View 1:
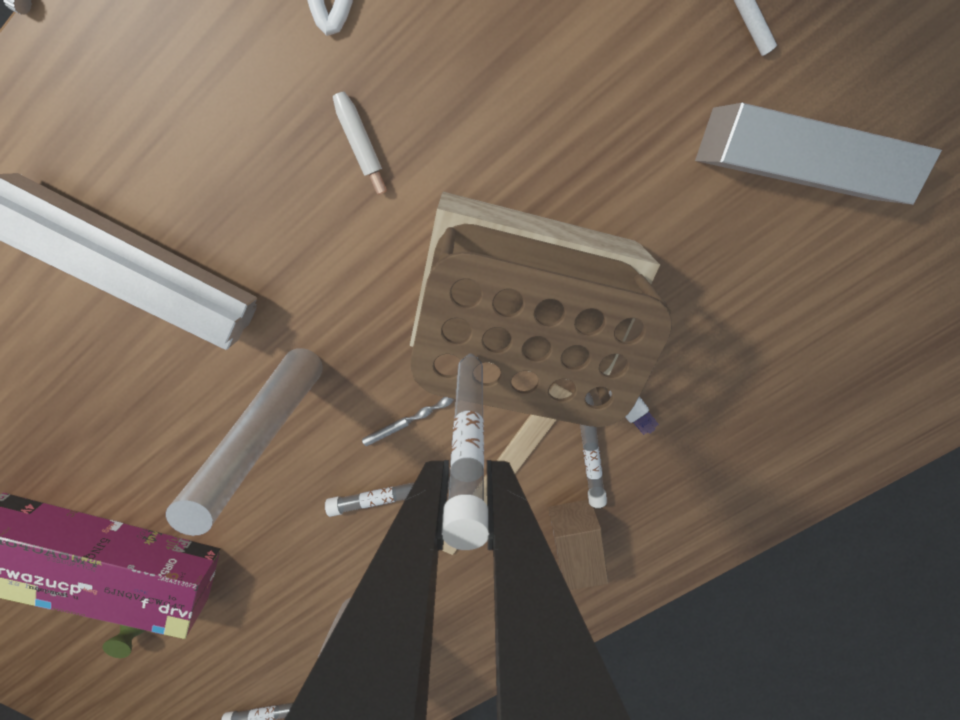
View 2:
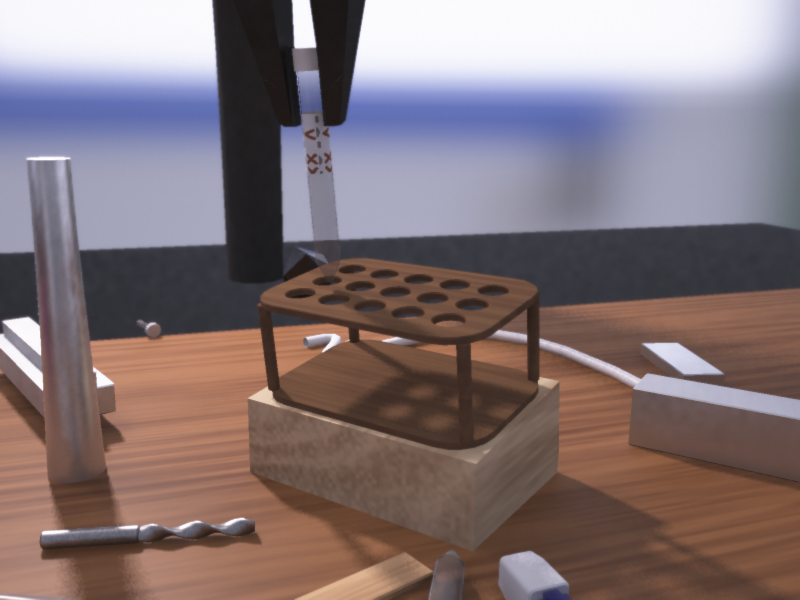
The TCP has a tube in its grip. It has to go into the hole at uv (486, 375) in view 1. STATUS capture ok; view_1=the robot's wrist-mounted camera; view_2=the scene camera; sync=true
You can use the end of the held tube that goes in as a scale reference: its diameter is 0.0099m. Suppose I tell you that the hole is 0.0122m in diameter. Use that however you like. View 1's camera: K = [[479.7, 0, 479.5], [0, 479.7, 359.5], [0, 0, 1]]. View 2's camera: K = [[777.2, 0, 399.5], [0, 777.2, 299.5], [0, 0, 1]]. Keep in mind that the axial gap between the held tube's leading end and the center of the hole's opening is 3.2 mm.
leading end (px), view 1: (471, 355)
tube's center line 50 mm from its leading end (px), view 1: (468, 431)
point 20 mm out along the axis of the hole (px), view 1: (487, 401)
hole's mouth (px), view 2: (334, 299)
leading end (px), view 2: (330, 281)
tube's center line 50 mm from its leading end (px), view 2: (318, 159)
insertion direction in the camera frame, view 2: [0.06, 0.94, 0.34]
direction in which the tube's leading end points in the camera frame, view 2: [0.06, 0.94, 0.34]
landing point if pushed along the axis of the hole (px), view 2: (330, 288)
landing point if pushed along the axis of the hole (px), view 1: (471, 352)
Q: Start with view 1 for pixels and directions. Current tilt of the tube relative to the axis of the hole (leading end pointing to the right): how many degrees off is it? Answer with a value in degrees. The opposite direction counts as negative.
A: 0
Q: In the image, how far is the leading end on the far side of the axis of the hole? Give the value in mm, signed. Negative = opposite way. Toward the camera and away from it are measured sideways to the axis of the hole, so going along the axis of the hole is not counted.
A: -11.6
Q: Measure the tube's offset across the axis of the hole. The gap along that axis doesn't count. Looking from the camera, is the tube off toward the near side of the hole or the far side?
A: Near side
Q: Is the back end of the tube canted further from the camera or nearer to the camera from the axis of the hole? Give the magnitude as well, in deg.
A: 0°
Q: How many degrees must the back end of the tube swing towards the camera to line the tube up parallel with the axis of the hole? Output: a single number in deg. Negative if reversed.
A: 0
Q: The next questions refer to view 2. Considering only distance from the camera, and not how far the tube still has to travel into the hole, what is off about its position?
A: It is too far from the camera
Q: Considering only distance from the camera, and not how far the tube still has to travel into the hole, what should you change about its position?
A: Move it closer to the camera
